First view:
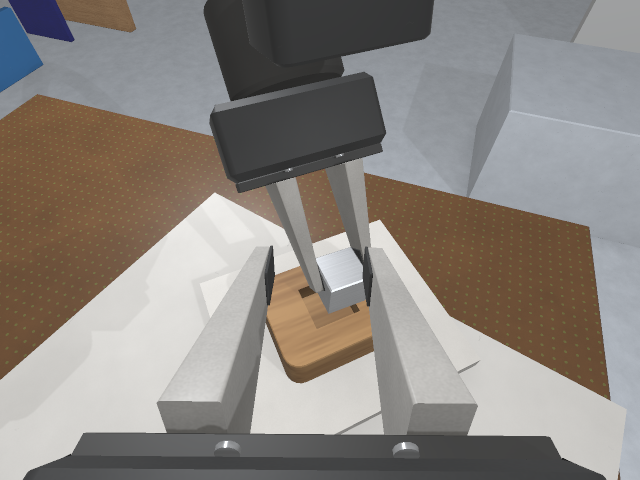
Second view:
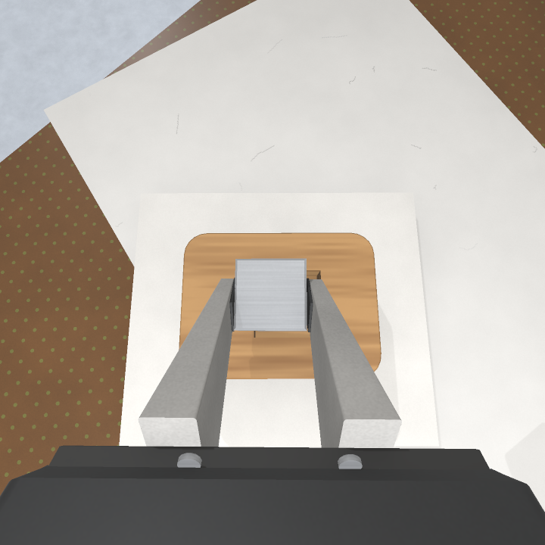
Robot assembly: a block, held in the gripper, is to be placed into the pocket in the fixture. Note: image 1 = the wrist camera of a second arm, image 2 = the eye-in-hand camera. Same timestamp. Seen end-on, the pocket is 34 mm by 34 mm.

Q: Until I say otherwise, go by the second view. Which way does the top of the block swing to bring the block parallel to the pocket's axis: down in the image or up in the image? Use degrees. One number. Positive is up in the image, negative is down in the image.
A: 2

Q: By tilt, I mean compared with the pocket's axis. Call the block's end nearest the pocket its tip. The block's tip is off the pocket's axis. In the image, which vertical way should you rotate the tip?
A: Down
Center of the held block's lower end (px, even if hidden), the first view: (338, 291)
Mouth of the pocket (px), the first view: (328, 300)
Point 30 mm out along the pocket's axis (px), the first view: (329, 278)
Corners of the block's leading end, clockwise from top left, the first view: (313, 282), (346, 271), (363, 300), (329, 313)
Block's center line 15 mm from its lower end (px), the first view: (340, 279)
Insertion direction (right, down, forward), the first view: [-0.02, 0.61, 0.79]
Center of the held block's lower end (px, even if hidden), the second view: (273, 300)
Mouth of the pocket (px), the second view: (287, 303)
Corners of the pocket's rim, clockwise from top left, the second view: (254, 270), (320, 270), (323, 337), (253, 337)
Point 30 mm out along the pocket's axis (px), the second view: (291, 293)
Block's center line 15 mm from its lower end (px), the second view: (272, 297)
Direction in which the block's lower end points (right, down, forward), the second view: [0.05, 0.18, 0.98]
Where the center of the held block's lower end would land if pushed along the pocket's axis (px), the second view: (273, 302)
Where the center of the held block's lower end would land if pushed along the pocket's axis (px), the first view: (337, 296)
